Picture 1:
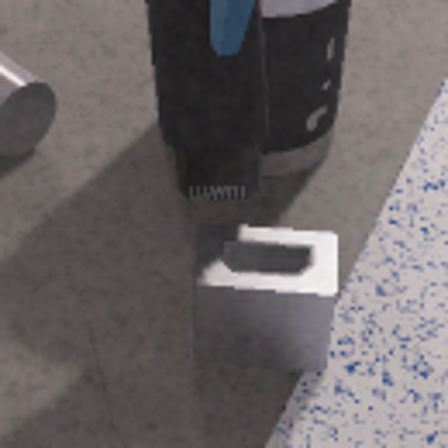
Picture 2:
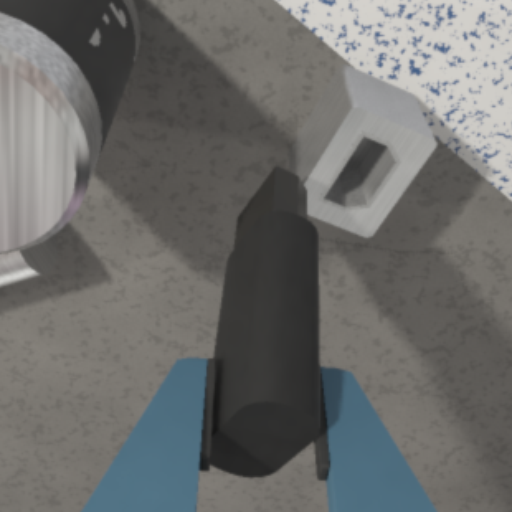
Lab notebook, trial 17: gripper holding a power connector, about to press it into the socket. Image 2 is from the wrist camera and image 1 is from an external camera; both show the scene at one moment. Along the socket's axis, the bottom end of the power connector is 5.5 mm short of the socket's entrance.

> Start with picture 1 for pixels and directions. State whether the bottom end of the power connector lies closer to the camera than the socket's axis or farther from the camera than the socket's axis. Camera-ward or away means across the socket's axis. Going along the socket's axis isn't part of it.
Farther
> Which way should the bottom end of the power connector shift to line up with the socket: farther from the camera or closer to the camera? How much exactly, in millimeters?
17.1 mm closer
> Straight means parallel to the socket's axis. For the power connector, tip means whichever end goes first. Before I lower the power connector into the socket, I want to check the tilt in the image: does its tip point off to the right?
Yes
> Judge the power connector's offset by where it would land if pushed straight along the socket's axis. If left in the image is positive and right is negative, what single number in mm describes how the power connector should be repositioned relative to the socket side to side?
-11.8 mm
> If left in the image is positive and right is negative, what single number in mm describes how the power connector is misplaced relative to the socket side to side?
+11.8 mm
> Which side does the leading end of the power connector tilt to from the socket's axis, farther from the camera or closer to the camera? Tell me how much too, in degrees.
0.9° closer
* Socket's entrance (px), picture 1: [266, 258]
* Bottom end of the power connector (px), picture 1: [219, 188]
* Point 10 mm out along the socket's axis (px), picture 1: [270, 222]
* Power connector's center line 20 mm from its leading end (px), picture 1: [213, 114]
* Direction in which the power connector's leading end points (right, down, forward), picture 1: [0.15, 0.79, 0.60]
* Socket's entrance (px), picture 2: [362, 175]
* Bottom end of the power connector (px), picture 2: [274, 199]
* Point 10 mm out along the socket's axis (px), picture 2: [368, 201]
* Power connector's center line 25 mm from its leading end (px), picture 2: [268, 285]
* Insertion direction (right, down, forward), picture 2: [0.05, -0.46, 0.88]
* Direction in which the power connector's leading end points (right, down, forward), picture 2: [0.12, -0.56, 0.82]
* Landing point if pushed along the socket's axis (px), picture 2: [273, 185]
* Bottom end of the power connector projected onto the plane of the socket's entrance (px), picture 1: [218, 207]
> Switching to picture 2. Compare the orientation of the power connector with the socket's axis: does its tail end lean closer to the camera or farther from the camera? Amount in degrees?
6.0° farther
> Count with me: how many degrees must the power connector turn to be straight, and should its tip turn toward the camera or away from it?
6.0 degrees, away from the camera.
